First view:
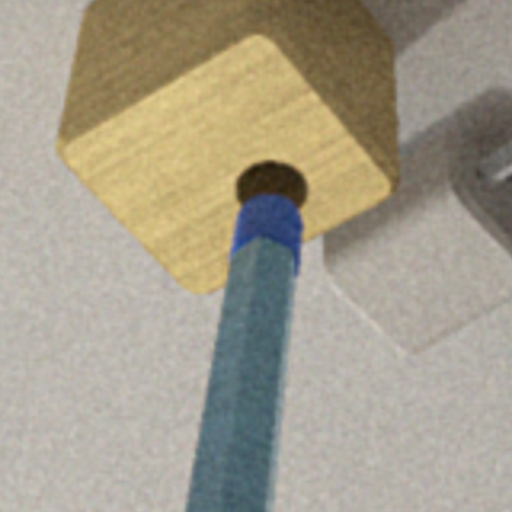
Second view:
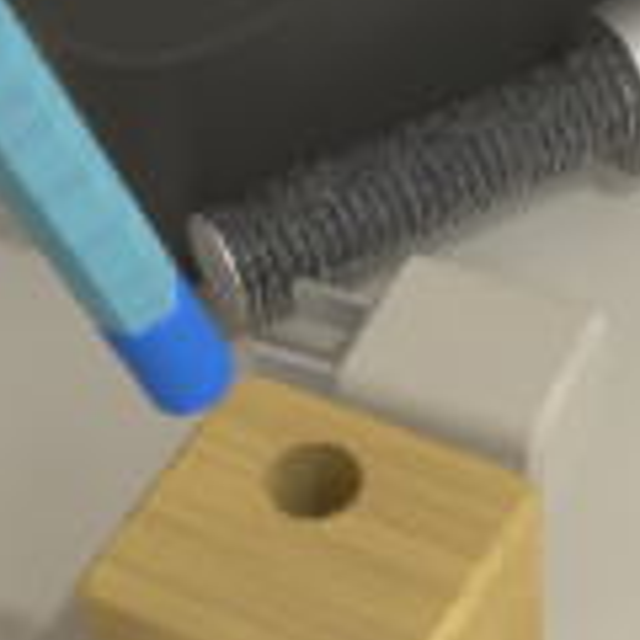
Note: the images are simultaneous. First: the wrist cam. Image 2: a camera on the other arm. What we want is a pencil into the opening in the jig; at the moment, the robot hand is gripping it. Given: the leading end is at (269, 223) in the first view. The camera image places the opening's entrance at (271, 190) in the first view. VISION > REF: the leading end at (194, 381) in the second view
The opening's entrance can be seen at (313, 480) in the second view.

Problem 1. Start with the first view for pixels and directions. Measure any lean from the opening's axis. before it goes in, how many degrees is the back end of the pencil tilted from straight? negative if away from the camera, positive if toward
+14°
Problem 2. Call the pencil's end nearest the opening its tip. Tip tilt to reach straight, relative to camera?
14° toward the camera.
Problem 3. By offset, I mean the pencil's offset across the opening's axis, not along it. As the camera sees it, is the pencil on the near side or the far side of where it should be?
the near side
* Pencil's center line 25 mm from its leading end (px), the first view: (258, 304)
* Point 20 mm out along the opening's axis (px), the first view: (267, 276)
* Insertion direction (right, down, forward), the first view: [0.01, -0.59, 0.81]
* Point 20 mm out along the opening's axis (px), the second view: (291, 355)
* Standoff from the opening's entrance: 21.1 mm
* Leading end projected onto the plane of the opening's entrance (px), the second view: (226, 513)
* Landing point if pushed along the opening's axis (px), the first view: (274, 134)
